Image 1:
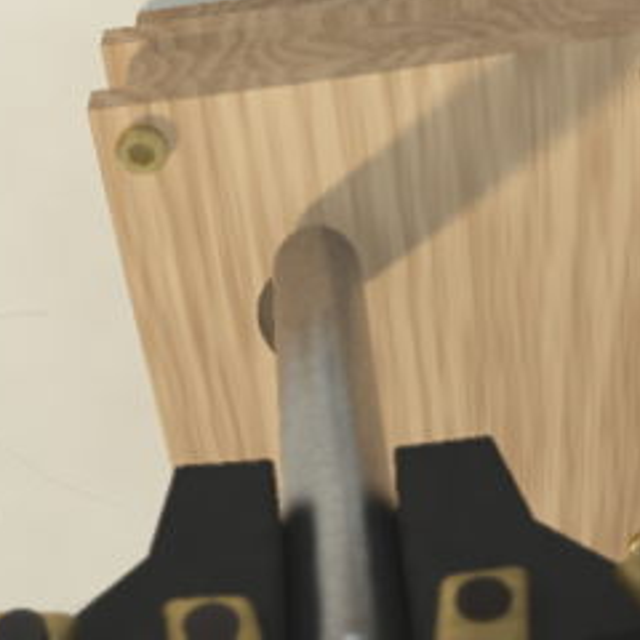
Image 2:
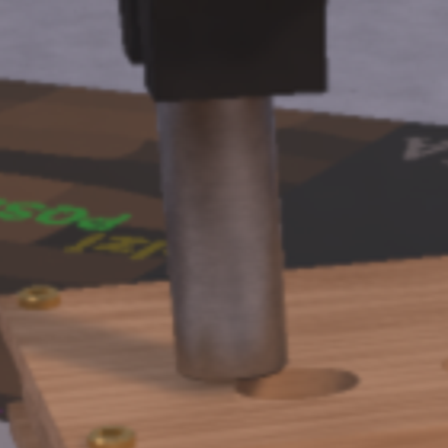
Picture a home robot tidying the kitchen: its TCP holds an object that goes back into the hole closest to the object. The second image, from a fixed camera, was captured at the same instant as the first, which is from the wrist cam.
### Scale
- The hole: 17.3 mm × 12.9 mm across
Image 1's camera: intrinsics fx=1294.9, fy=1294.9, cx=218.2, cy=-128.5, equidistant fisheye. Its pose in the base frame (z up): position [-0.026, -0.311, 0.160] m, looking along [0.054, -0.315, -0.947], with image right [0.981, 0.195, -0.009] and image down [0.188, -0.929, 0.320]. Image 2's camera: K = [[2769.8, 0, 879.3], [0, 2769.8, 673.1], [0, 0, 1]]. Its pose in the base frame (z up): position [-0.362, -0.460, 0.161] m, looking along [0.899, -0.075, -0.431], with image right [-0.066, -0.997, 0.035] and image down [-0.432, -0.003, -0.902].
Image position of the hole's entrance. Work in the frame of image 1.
[308, 316]

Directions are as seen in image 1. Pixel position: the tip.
[316, 272]

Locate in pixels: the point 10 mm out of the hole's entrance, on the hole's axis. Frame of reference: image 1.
[312, 367]

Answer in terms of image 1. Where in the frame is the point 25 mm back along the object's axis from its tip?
[329, 411]

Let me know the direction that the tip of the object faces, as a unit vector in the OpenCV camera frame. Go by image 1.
[0.01, -0.32, 0.95]

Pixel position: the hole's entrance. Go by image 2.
[297, 383]

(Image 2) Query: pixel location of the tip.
[233, 370]

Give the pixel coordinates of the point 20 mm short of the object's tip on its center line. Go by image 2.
[223, 227]

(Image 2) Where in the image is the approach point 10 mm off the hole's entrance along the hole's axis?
[293, 314]

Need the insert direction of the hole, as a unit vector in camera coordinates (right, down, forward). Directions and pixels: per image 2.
[-0.04, 0.90, 0.43]

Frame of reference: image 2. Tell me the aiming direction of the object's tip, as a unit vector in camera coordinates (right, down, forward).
[-0.04, 0.90, 0.43]

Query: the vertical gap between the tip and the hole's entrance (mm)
2.2

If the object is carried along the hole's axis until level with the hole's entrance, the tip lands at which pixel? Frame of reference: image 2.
[234, 385]

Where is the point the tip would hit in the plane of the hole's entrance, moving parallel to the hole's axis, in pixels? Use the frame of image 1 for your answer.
[315, 262]

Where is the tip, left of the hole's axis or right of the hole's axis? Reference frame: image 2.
left

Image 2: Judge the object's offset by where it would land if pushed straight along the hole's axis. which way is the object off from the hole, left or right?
left
